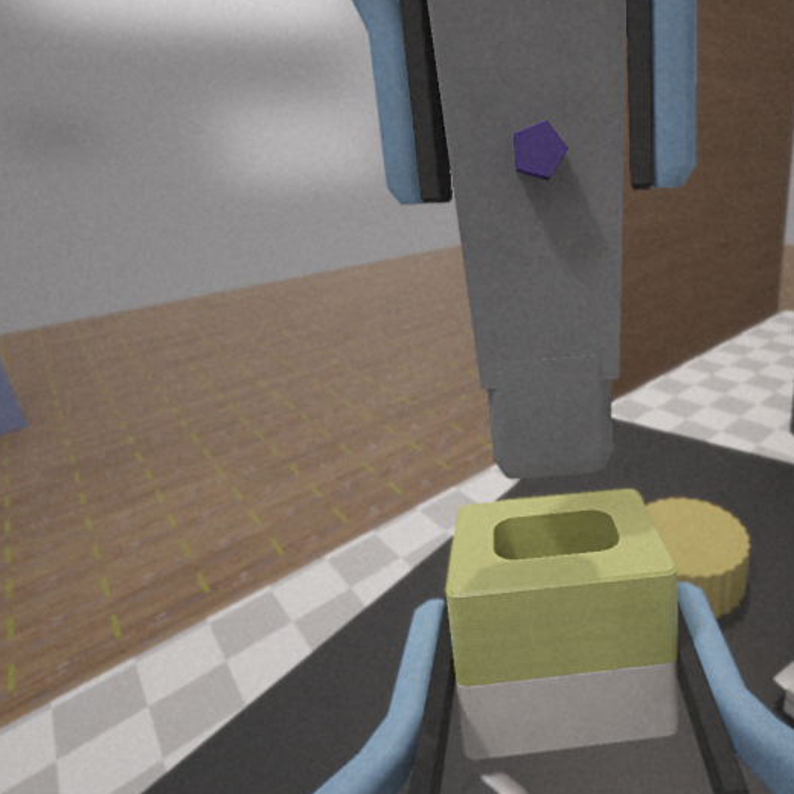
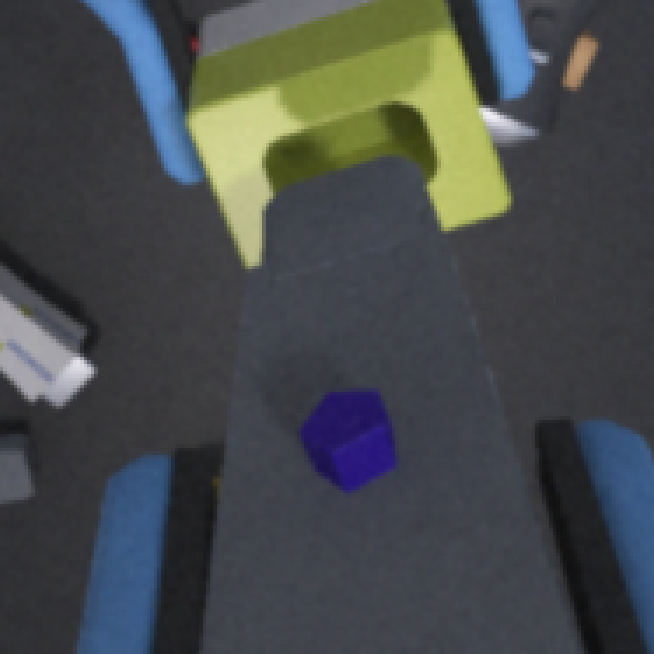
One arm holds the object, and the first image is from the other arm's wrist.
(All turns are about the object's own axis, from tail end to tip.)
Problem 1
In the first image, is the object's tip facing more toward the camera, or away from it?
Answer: away
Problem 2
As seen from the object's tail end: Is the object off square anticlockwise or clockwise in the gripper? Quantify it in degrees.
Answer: anticlockwise, 14°
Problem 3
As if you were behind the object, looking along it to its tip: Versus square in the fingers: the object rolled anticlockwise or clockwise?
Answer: anticlockwise
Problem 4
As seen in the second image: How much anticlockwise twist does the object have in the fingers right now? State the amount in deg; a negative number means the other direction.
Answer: +14
